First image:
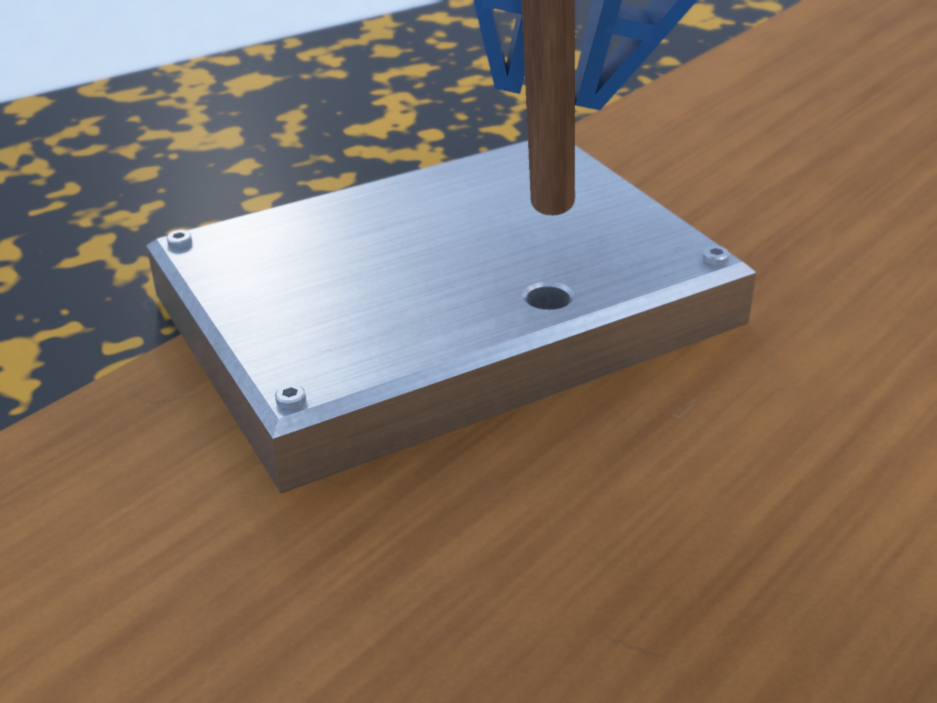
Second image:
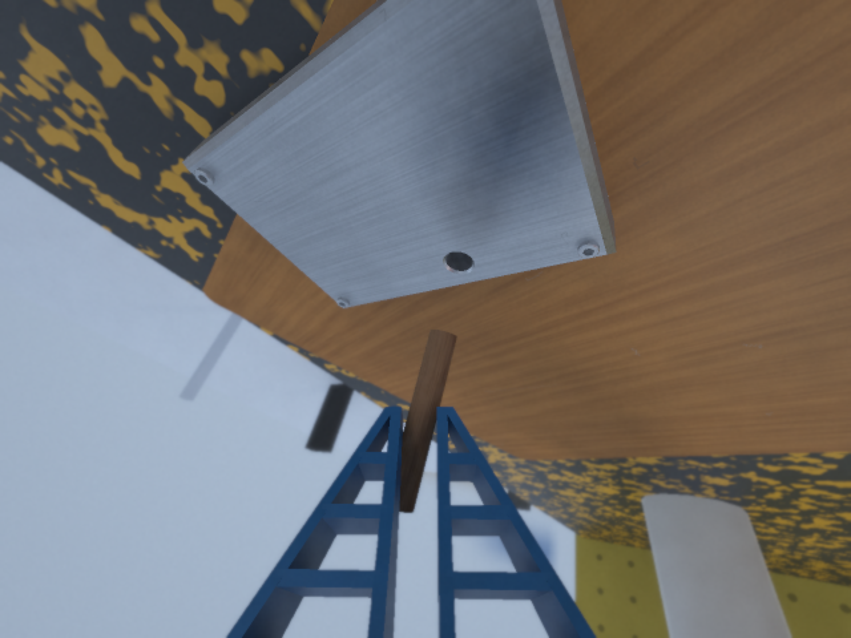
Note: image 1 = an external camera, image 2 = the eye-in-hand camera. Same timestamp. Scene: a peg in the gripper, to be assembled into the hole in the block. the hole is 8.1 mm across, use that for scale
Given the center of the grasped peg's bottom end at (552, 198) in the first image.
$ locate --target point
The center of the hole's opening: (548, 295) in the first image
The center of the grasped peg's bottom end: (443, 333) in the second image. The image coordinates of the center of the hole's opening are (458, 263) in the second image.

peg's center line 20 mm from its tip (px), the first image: (550, 110)
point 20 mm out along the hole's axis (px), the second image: (445, 319)
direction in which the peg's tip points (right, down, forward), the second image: [0.26, -0.94, 0.22]
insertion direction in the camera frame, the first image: [0.02, 0.81, 0.58]
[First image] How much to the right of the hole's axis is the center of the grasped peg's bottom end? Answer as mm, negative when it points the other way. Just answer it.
0.3
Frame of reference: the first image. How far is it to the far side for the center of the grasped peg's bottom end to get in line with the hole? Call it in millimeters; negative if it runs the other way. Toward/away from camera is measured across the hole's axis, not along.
4.1
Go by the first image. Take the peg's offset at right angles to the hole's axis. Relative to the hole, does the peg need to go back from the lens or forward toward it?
Back from the lens, 4.1 mm.
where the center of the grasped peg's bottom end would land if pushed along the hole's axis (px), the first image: (549, 308)
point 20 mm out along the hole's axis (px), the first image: (551, 197)
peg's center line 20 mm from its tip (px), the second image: (424, 408)
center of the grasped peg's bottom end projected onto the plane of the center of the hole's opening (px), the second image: (458, 272)
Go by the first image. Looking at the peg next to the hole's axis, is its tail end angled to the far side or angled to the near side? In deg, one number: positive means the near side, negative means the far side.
19
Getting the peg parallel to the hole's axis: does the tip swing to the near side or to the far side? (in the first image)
near side
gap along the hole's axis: 22.0 mm
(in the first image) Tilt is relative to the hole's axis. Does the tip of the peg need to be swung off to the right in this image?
No.
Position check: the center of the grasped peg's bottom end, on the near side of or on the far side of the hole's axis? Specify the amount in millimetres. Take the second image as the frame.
4.1 mm to the far side
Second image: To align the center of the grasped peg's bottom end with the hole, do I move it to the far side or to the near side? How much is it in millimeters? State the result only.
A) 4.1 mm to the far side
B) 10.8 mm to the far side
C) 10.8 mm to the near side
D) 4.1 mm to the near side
D
